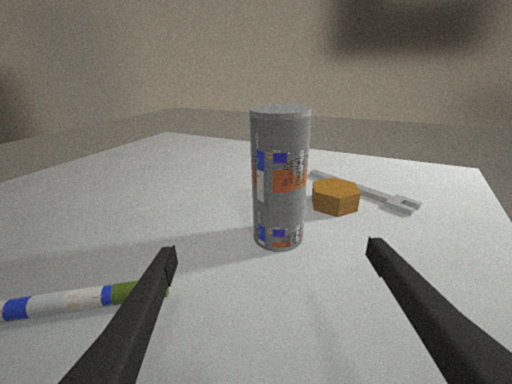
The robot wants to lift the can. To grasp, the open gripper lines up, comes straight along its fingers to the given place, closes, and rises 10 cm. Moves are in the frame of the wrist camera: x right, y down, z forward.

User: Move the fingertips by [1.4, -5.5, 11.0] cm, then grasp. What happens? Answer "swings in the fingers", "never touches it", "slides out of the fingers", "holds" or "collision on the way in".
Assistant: holds

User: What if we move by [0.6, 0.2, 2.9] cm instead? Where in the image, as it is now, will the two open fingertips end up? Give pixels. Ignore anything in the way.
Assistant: [201, 245] and [357, 239]

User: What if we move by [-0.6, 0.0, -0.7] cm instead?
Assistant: [160, 257] and [360, 248]

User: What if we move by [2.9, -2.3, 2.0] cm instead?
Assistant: [237, 205] and [402, 198]

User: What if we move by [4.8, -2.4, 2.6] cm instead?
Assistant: [270, 203] and [427, 197]
